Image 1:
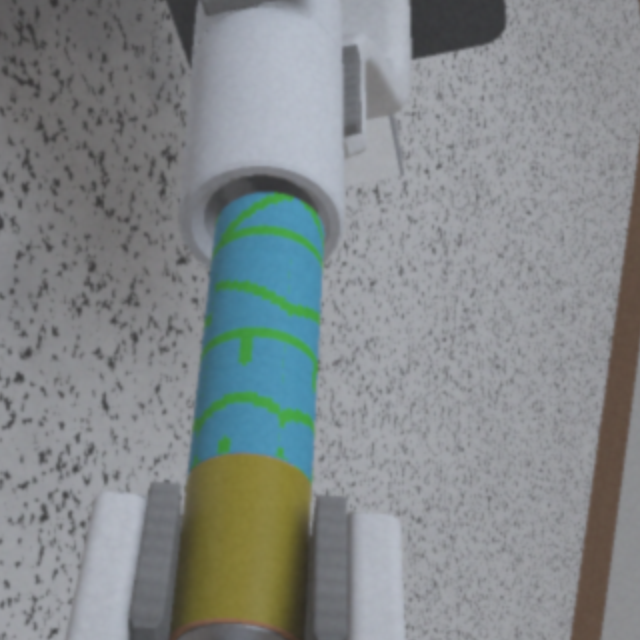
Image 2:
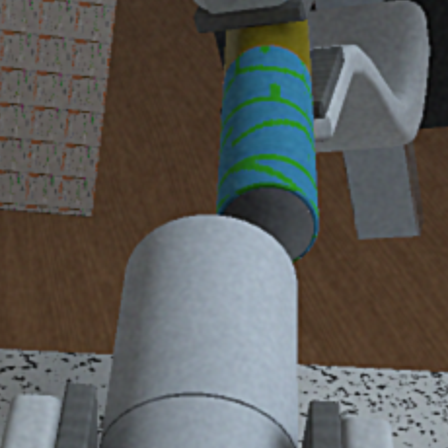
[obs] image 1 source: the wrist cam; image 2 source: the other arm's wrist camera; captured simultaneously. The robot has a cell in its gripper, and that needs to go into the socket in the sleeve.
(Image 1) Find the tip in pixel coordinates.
(269,231)
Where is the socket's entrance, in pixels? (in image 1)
(260,228)
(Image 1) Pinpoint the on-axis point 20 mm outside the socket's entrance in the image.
(254,382)
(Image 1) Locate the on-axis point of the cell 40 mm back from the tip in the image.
(239,606)
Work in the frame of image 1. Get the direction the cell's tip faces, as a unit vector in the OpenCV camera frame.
[0.07, -0.87, 0.49]
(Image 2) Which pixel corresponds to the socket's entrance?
(210,283)
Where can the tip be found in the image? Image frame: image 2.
(266,229)
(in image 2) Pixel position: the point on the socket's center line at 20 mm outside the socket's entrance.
(218,167)
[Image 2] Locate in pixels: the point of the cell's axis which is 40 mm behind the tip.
(267,44)
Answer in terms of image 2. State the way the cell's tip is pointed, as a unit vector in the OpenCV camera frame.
[-0.03, 0.73, -0.69]
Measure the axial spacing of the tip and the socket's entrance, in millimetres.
6.2 mm
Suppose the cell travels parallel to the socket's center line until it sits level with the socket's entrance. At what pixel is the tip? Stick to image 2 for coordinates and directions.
(266,268)
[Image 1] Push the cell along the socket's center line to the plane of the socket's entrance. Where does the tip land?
(271,185)
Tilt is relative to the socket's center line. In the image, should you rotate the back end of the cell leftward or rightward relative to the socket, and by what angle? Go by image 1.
Rightward, 2°
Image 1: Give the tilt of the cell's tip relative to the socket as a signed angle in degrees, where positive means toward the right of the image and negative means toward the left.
+2°
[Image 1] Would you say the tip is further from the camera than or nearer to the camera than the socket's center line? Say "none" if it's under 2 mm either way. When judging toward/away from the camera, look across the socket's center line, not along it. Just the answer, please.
nearer
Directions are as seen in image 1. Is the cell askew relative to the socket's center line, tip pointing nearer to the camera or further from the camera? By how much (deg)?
nearer, 1°
